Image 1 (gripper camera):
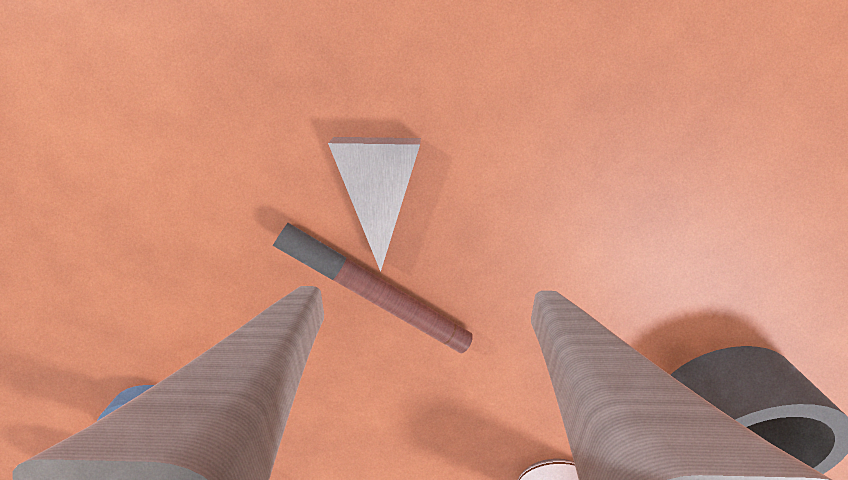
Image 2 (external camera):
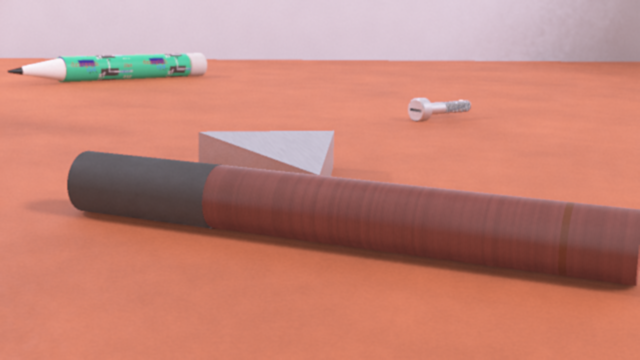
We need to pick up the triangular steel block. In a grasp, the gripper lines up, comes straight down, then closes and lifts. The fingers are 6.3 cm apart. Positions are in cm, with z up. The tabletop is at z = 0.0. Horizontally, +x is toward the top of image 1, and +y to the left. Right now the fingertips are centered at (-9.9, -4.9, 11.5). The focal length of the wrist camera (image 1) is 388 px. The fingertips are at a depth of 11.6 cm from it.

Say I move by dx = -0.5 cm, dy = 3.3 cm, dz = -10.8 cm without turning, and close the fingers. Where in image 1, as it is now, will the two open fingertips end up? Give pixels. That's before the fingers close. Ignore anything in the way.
(312, 186) and (426, 188)

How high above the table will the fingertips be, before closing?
0.7 cm

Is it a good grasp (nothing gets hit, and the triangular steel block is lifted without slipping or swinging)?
Yes.

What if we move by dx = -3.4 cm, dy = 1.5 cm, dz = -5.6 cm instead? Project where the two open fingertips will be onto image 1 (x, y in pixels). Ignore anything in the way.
(329, 284) and (463, 286)

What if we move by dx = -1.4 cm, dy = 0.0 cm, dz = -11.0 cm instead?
(373, 201) and (485, 203)

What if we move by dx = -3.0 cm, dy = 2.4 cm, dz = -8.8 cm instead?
(325, 245) and (442, 247)

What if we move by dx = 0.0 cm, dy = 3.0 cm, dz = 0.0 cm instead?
(223, 301) and (431, 305)

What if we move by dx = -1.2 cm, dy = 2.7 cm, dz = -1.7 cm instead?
(262, 298) and (440, 302)

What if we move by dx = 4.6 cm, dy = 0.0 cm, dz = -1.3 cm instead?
(313, 137) and (544, 140)

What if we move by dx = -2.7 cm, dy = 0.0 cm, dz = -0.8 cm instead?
(337, 351) and (517, 354)

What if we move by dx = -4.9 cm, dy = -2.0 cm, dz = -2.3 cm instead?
(399, 363) and (552, 366)
